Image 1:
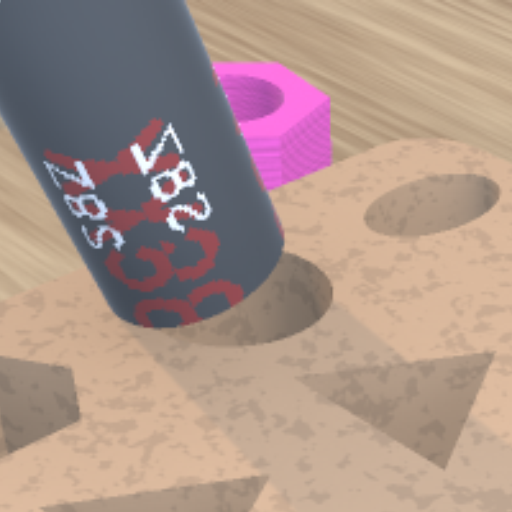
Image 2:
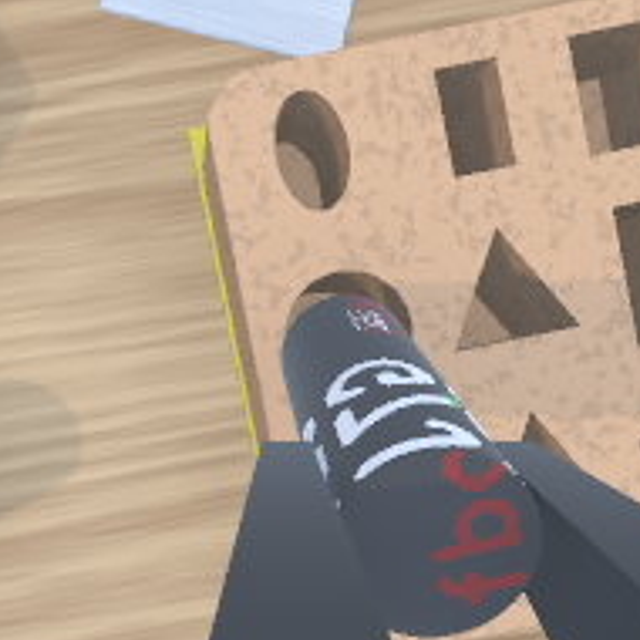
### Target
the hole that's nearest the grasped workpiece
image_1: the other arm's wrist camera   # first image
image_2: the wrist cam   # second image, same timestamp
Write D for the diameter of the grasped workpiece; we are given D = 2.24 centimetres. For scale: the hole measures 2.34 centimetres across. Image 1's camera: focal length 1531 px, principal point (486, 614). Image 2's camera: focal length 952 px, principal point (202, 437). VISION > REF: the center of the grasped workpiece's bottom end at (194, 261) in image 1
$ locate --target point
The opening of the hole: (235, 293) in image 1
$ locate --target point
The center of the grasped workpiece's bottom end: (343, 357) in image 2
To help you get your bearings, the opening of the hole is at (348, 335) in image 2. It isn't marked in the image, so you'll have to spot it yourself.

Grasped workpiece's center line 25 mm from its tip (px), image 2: (366, 404)
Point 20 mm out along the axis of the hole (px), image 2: (371, 327)
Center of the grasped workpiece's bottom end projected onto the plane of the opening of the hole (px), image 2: (339, 358)
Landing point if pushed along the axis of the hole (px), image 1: (197, 297)
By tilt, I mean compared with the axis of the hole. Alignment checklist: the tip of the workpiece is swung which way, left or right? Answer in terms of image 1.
right
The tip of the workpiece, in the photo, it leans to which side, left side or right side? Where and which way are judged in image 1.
right
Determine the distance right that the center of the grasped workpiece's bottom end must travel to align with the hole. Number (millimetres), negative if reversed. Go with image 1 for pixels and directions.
4.5
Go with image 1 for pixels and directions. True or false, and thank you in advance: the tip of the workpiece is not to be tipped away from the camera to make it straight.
True
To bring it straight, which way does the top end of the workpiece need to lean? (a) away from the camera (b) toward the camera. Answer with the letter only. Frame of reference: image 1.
a
